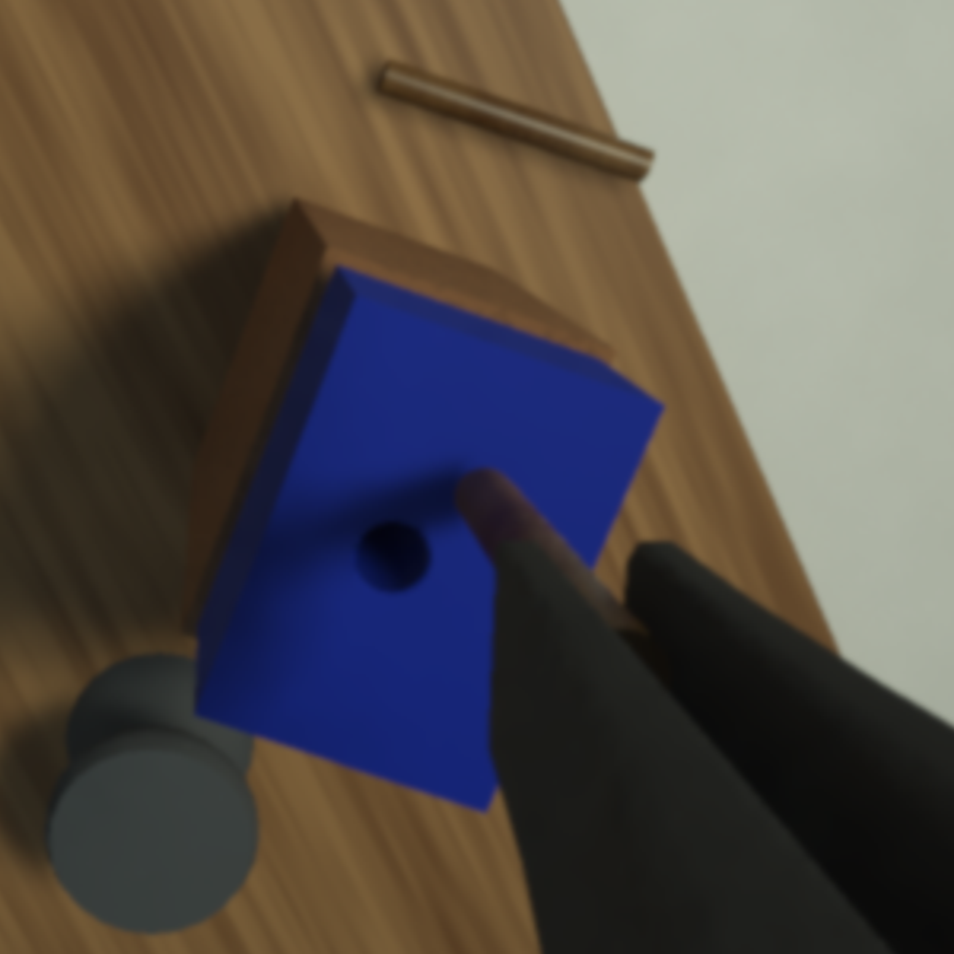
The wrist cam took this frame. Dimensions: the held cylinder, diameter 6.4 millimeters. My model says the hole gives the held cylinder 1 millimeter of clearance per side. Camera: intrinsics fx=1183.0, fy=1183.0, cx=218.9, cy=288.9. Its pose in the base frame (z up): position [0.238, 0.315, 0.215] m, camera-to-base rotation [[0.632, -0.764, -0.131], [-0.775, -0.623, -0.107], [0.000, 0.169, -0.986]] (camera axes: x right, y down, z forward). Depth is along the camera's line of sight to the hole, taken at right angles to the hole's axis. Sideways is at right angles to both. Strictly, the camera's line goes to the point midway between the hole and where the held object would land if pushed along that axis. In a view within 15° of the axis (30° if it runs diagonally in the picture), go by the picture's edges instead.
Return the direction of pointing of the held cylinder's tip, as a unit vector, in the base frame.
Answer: [-0.06, -0.11, -0.99]
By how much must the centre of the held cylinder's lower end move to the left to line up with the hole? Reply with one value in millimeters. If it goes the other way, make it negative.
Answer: 11.8
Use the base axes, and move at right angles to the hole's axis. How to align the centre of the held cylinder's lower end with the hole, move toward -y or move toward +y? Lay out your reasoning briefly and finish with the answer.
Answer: Move to the right ≈ -11.8 mm, along [0.91, -0.41, 0.00]
Move further from the camera ≈ 3.6 mm, along [-0.41, -0.91, 0.00]
y: -11.8 × -0.41 + 3.6 × -0.91 = 1.6 mm
Final answer: +y
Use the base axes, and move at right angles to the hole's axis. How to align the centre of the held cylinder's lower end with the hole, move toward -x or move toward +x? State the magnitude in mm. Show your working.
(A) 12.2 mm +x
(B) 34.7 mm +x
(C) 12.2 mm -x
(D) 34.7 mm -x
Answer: Move to the right ≈ -11.8 mm, along [0.91, -0.41, 0.00]
Move further from the camera ≈ 3.6 mm, along [-0.41, -0.91, 0.00]
x: -11.8 × 0.91 + 3.6 × -0.41 = -12.2 mm
Final answer: C
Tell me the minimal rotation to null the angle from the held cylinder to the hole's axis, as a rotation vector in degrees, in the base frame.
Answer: [6, -3, 0]
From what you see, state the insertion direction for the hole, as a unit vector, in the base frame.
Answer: [0.00, 0.00, -1.00]
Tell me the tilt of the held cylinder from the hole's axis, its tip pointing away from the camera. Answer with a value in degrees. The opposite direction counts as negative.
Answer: 7
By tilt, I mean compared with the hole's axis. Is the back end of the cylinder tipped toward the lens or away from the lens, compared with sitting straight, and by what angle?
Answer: Toward the lens, 7°
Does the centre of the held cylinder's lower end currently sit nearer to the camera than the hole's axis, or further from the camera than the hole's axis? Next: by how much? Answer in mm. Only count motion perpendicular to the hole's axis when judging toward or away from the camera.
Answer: Nearer, 3.6 mm
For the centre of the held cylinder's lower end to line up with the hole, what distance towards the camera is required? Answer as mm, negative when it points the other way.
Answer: -3.6
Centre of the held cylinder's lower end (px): (484, 497)
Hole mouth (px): (392, 558)
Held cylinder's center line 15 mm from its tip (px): (512, 534)
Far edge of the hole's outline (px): (408, 589)
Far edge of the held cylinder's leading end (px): (497, 524)
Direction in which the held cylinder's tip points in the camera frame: [0.05, -0.05, 1.00]
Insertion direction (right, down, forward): [0.00, -0.17, 0.99]
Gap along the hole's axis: 4.3 mm
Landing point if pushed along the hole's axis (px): (476, 483)
